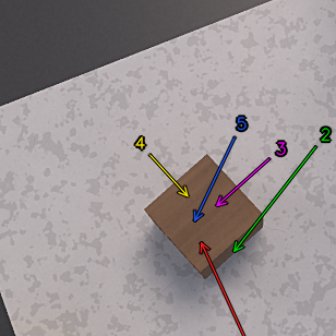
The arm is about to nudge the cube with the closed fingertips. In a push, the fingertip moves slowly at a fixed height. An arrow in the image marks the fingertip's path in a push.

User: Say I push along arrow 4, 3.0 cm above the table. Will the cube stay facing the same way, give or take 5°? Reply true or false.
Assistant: true
